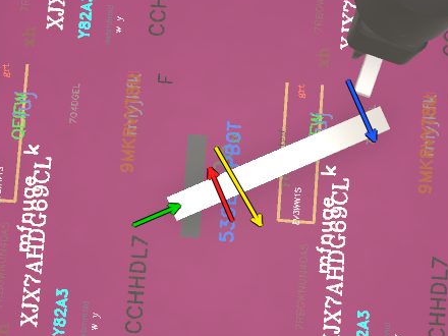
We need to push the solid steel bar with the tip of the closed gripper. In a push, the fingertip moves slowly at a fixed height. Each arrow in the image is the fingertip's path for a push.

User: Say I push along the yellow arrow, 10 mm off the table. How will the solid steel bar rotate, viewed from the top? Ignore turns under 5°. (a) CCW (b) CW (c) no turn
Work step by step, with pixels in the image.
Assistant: The push goes from (216, 148) to (260, 224).
In the image, it goes mostly down.
The center of mass is at (278, 163).
The push's line passes left of the center of mass.
Pushing down, left of the center of mass, turns it counterclockwise.
Answer: a
